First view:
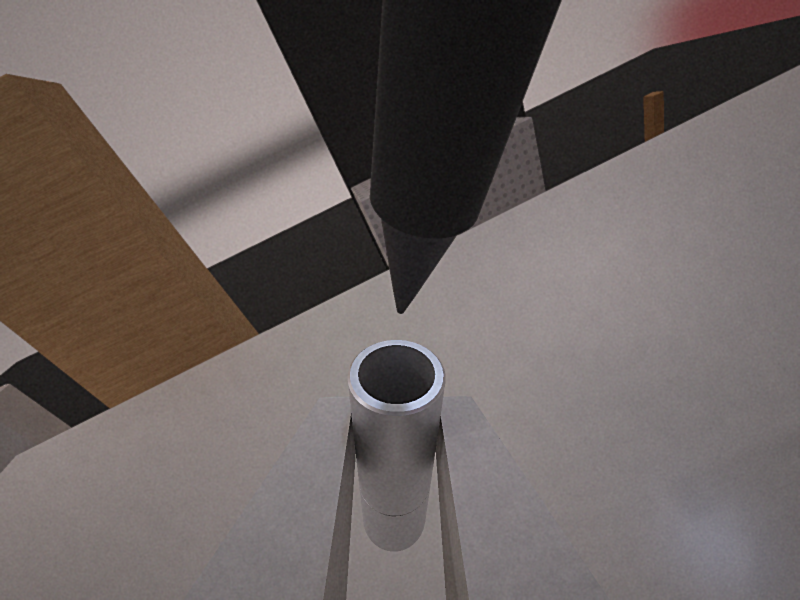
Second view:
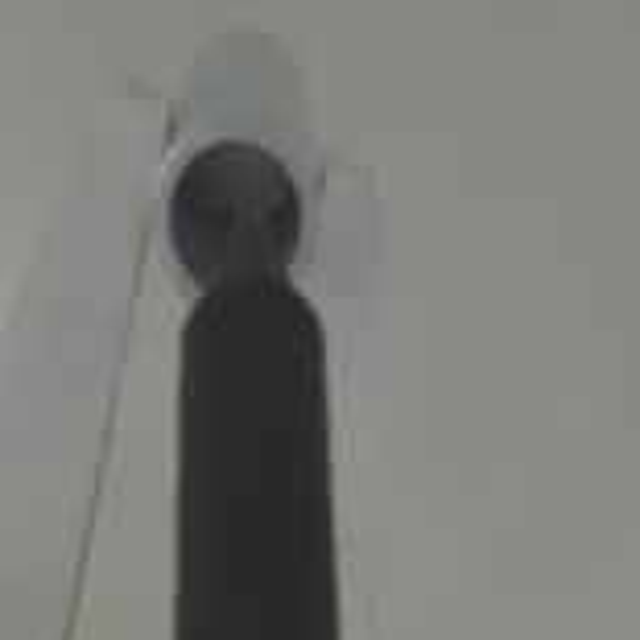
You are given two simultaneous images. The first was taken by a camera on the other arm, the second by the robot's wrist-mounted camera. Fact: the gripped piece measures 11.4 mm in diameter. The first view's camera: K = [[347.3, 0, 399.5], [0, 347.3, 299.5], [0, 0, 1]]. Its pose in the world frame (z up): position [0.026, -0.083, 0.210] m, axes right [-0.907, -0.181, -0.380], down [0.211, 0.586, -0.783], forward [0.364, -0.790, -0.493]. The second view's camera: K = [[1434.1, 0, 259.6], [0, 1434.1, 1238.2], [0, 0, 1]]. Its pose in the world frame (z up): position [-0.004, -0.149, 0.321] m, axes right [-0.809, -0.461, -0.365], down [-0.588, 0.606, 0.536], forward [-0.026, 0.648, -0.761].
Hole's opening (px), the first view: (396, 372)
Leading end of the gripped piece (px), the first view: (400, 310)
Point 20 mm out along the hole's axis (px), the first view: (398, 261)
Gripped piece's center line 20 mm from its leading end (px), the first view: (424, 200)
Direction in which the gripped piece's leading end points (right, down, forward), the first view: [-0.12, 0.60, 0.79]
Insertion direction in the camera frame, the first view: [-0.02, 0.80, 0.60]
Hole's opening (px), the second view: (235, 222)
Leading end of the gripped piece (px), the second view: (249, 202)
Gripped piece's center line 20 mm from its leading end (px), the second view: (252, 351)
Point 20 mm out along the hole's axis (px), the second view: (230, 282)
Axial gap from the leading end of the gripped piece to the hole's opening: 9.4 mm
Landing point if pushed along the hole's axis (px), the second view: (251, 177)
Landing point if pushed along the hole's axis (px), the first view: (399, 355)
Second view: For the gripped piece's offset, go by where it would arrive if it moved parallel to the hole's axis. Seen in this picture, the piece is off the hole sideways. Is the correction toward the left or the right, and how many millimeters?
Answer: Toward the left, 1.5 mm
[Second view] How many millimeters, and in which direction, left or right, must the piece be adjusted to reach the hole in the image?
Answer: 1.5 mm, left
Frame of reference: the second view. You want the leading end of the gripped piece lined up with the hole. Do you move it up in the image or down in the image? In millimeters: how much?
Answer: 3.3 mm down
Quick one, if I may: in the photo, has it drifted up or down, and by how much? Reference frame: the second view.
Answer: Up, 3.3 mm
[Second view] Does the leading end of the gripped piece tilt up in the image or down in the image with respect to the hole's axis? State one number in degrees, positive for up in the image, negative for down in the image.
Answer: 17
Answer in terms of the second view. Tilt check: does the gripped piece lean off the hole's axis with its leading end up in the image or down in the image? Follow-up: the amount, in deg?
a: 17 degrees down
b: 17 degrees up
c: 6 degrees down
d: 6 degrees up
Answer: b
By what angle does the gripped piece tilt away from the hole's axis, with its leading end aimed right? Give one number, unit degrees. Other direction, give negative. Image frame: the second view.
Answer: -1
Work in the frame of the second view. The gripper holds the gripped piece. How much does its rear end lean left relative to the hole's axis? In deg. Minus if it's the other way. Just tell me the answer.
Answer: -1
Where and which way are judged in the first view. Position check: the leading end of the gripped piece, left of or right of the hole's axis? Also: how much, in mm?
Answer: 0.4 mm right
